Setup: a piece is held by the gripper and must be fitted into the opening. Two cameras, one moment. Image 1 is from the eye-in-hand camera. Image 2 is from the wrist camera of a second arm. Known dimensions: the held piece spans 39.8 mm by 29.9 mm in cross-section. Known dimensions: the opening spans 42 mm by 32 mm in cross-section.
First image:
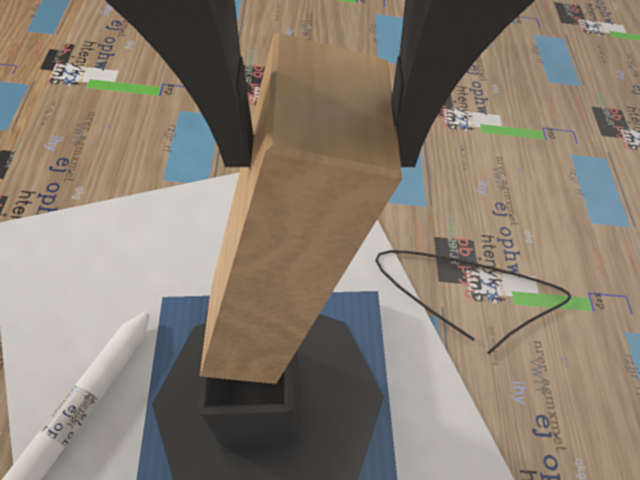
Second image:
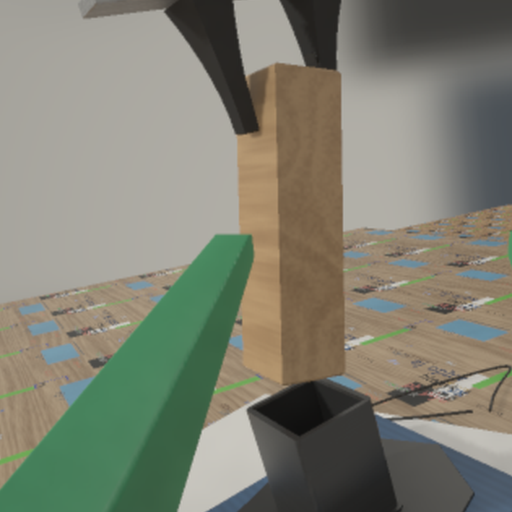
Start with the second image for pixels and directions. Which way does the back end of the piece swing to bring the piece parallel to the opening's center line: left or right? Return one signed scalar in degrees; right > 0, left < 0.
-14
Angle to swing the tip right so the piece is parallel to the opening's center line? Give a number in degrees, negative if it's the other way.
14
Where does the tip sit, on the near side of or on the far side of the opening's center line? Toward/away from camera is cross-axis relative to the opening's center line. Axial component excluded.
Far side
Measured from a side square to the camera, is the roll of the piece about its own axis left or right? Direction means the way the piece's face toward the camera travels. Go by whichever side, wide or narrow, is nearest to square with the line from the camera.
Right
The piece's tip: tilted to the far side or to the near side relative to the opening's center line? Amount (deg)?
8 deg to the near side
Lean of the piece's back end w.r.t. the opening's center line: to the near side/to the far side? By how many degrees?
8 deg to the far side
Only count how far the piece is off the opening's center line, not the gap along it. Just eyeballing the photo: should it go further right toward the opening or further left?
It should go further right.
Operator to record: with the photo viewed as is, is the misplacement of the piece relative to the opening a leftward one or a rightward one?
Leftward
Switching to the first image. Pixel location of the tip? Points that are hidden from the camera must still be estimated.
[242, 334]
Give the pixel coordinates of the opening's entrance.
[247, 355]
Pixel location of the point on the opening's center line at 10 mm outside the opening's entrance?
[244, 346]
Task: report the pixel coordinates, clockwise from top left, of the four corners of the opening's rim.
[214, 312], [284, 310], [284, 403], [206, 405]
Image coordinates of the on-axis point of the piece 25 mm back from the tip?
[252, 306]
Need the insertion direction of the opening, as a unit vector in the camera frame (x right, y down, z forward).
[0.00, 0.55, 0.83]
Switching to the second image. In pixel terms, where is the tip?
[292, 371]
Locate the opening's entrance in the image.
[306, 403]
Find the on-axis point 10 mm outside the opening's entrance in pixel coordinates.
[300, 383]
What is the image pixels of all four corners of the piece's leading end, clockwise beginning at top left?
[246, 367], [300, 359], [341, 375], [283, 386]
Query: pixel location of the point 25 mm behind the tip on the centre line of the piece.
[291, 315]
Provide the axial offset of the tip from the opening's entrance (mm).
15.7
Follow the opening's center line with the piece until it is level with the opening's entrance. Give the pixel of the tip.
[301, 402]
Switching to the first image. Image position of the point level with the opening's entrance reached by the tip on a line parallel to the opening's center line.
[246, 348]
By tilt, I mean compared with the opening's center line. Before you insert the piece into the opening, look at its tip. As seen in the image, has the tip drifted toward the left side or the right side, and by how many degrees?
The left side, 16 degrees
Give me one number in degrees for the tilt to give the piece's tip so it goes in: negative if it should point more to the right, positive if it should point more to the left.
-16°
